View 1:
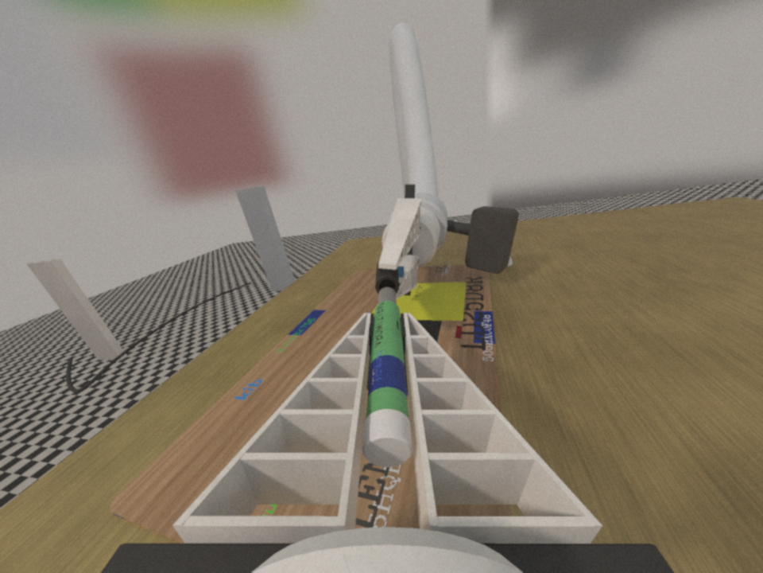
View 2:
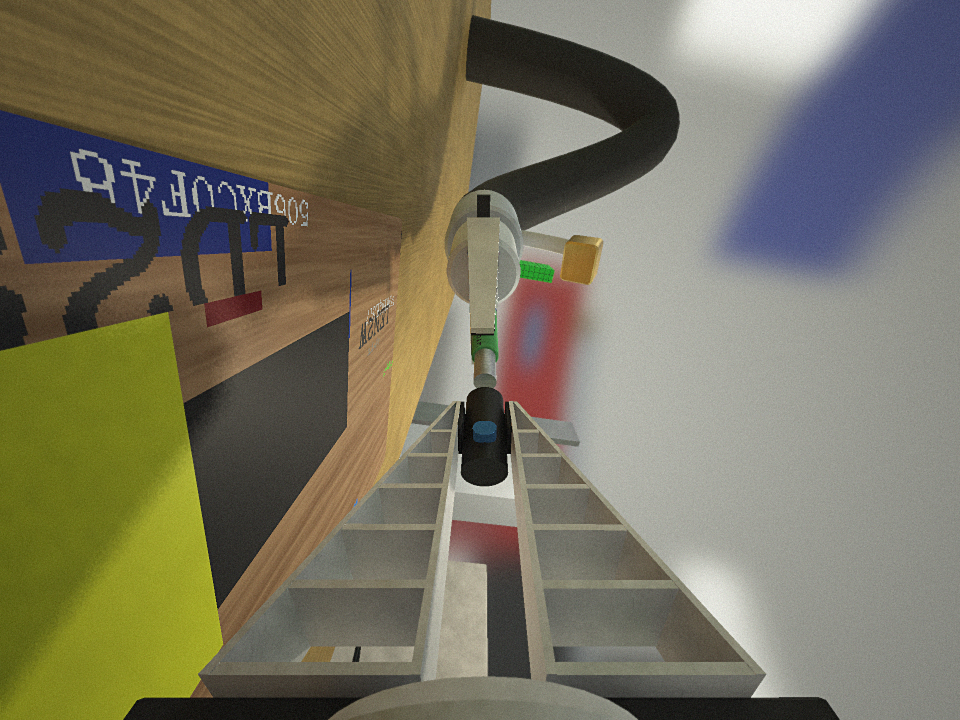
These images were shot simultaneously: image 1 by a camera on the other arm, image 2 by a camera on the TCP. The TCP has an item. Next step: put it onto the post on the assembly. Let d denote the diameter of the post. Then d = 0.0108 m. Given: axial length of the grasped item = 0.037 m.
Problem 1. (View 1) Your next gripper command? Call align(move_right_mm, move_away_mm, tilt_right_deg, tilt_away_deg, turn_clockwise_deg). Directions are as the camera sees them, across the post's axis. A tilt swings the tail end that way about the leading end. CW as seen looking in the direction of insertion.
align(0.0, 0.0, 0, 0, 0)
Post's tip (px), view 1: [387, 295]
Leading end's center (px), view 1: [387, 287]
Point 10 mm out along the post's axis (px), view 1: [387, 288]
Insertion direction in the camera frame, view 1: [0.00, 0.44, -0.90]
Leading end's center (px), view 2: [484, 400]
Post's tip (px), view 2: [484, 382]
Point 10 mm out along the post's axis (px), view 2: [484, 397]
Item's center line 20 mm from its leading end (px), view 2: [484, 435]
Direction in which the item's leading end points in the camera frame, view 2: [0.00, -0.61, 0.79]
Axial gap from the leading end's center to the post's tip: 12.0 mm
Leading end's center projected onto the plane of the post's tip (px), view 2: [484, 382]
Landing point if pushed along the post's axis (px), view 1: [387, 295]
